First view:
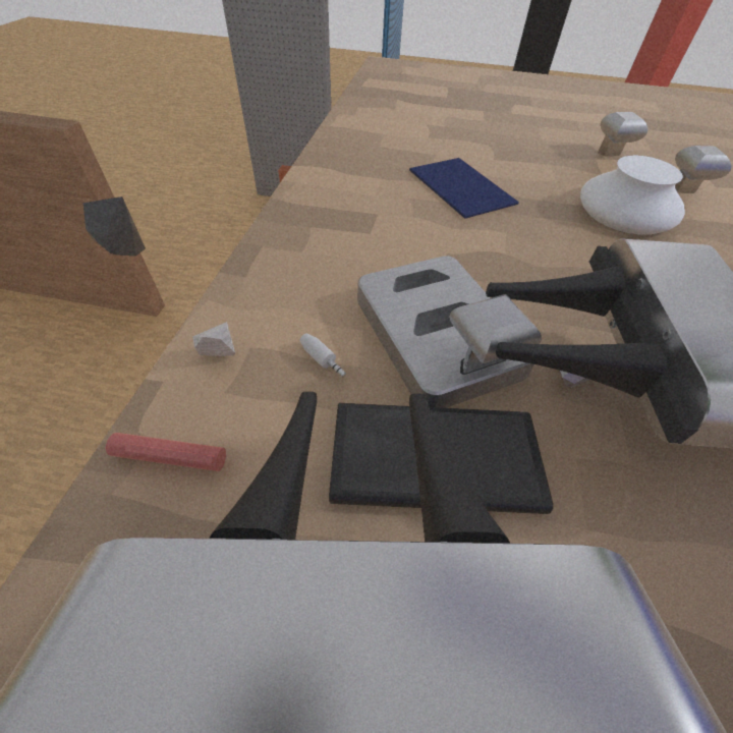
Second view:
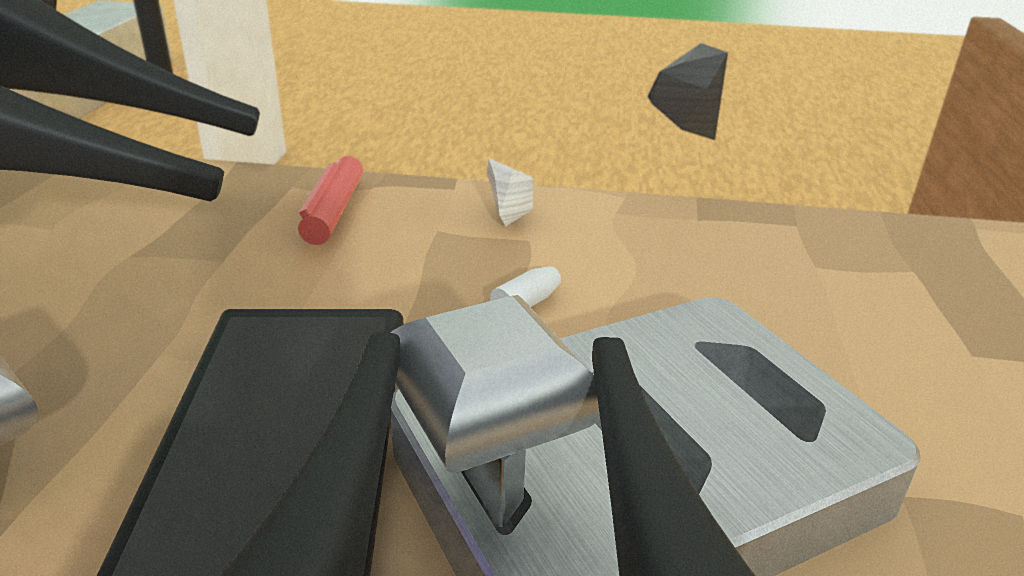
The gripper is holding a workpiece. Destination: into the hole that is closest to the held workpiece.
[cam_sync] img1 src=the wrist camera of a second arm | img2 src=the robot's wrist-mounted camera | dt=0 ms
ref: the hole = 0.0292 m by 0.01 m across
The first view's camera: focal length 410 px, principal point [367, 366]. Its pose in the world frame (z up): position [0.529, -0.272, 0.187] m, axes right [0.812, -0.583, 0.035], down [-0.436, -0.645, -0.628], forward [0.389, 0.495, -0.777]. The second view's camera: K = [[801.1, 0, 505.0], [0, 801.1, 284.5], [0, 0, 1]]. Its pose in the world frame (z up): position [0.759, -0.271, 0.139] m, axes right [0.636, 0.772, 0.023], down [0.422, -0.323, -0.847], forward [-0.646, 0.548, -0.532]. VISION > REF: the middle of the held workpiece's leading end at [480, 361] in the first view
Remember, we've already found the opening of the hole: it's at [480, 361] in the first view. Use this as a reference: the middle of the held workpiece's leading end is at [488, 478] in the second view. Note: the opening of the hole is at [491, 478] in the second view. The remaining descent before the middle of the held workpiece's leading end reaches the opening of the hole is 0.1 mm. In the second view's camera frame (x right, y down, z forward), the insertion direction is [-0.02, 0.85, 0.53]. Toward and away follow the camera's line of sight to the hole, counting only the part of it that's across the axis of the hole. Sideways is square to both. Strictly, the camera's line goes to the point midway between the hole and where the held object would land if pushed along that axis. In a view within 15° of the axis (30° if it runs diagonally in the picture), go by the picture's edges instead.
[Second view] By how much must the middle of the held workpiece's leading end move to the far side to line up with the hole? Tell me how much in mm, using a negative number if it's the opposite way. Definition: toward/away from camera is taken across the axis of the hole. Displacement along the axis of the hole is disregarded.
0.2
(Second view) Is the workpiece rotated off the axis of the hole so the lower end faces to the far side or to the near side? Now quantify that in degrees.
0.0 degrees
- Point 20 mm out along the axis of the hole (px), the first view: [490, 335]
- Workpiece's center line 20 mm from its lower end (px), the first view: [490, 336]
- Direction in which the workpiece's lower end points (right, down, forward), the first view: [-0.04, 0.63, 0.78]
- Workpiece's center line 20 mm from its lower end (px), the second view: [489, 403]
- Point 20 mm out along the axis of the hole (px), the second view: [492, 403]
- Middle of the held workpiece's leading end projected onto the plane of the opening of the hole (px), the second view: [488, 478]
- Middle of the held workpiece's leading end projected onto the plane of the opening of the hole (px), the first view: [480, 362]
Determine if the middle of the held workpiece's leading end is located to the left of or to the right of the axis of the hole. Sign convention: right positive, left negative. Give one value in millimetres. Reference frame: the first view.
0.4
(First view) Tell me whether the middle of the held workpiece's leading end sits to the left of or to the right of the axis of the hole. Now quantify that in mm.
0.4 mm right
